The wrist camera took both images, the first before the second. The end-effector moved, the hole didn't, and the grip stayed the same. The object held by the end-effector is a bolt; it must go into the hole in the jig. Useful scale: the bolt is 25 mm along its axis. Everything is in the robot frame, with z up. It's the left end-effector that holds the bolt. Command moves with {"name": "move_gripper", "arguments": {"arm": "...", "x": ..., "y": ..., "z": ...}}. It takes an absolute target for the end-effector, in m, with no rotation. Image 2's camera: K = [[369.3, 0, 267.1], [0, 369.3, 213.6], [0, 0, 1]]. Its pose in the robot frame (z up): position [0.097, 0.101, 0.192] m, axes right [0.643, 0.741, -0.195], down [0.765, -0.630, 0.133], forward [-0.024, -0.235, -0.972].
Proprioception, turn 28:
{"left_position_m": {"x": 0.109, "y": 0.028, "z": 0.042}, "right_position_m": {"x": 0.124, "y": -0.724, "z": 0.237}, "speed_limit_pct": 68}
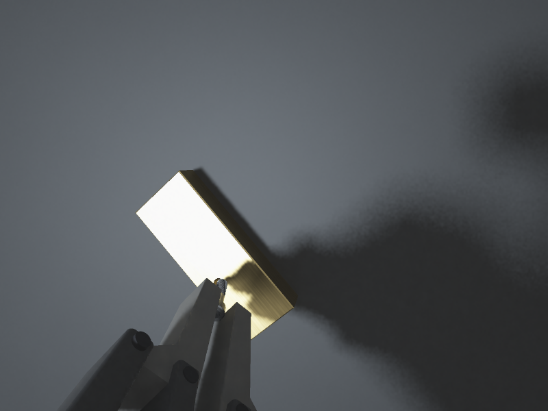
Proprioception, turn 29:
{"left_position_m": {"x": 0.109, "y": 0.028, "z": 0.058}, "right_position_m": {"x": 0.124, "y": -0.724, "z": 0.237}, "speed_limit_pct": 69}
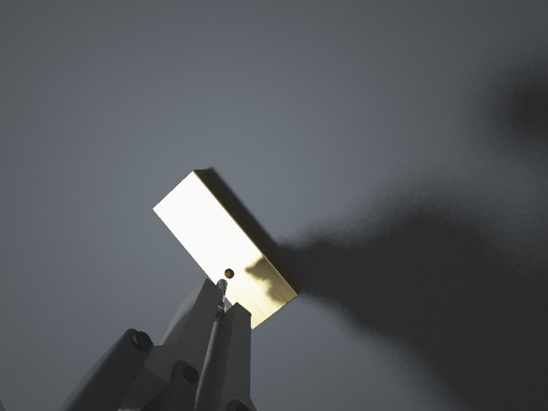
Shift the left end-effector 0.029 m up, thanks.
{"name": "move_gripper", "arguments": {"arm": "left", "x": 0.109, "y": 0.028, "z": 0.087}}
